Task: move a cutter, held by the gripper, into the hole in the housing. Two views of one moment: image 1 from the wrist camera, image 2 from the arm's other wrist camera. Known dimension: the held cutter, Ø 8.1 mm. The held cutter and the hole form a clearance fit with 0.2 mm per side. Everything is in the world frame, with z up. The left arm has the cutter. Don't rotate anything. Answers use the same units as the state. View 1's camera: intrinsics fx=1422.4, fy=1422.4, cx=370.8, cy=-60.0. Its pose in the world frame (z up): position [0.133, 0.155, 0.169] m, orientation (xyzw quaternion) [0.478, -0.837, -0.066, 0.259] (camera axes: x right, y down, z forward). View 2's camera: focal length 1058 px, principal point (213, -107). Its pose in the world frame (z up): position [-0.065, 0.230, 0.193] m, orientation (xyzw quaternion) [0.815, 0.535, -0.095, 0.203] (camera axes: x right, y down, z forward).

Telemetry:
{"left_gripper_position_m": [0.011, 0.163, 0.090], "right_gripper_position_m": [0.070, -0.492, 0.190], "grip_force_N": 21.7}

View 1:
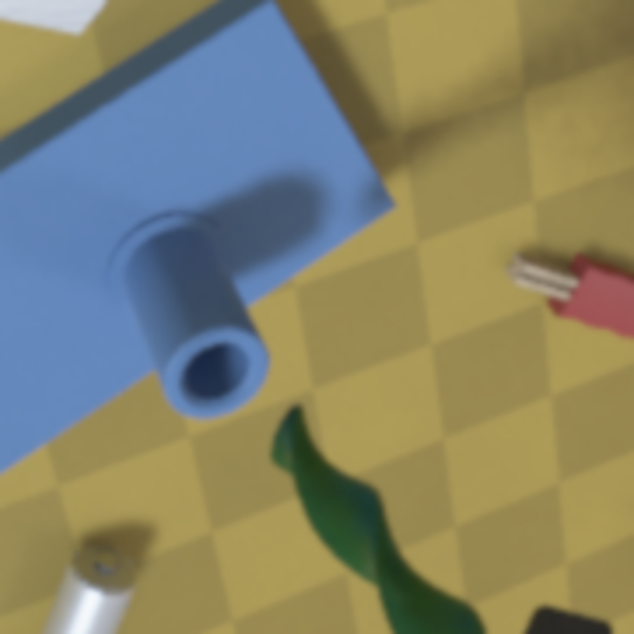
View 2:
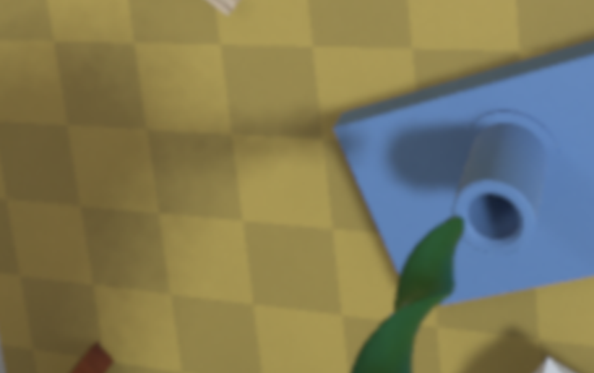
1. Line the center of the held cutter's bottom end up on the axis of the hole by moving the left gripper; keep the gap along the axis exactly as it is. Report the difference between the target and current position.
[0.004, 0.004, 0.000]
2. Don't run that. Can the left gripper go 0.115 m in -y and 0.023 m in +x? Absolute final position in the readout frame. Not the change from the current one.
[0.034, 0.048, 0.090]
